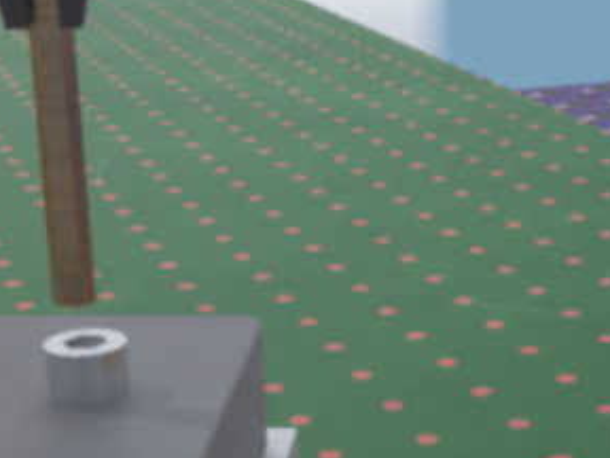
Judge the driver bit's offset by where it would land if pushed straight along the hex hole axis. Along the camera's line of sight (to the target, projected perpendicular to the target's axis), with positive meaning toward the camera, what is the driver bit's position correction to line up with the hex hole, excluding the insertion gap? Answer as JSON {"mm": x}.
{"mm": -3.0}
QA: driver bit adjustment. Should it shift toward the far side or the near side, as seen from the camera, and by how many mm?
Far side, 3.0 mm
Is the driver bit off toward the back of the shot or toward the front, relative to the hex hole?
Toward the front
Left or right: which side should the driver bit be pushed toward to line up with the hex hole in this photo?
right
